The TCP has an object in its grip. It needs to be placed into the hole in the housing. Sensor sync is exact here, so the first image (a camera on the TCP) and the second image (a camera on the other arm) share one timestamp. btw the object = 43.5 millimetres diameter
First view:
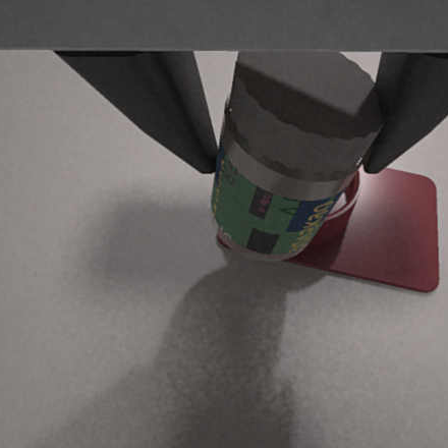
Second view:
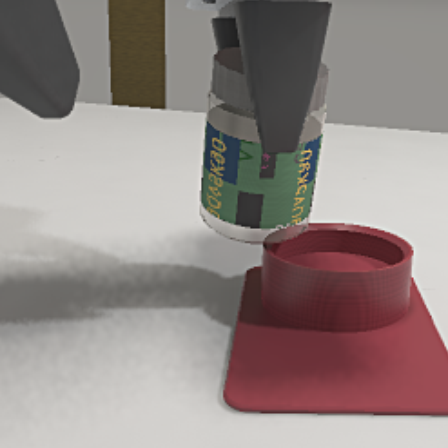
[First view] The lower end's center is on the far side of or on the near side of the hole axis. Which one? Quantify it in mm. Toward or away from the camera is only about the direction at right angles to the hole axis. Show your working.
The first view: lower end at [263, 215], hole at [303, 171]
The second view: lower end at [254, 218], hole at [337, 244]
Let g be the gap along the axis, d the offset away from the first view's camera, and s the offset to the right in the first view
s ≈ -16.2 mm
In the first view it looks -20.1 mm out along the axis: 0.64 g + 0.76 d + 0.06 s = -20.1
In the second view it looks 8.7 mm out along the axis: 0.95 g + 0.08 d - 0.31 s = 8.7
Solving: g = 6.4 mm, d = -30.6 mm
Answer: 30.6 mm to the near side
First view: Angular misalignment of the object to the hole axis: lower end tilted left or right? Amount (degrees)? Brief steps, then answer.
Lower end at [263, 215]
50 mm back along its center line: [300, 122]
If it were straight, that would be at [261, 121]
The difference has a component of 38.8 px right
At about 3.51 px/mm, that's 38.8 / 3.51 = 11.1 mm
Its back end leans asin(11.1 / 50) = 13° that way, so its lower end points left
Answer: 13° left
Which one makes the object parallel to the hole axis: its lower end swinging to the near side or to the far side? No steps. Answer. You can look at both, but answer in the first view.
far side
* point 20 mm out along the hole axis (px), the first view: [307, 141]
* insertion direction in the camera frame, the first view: [-0.09, 0.53, 0.84]
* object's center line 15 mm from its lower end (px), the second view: [258, 184]
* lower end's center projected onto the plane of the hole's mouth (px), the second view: [254, 233]
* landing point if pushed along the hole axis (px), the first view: [264, 223]
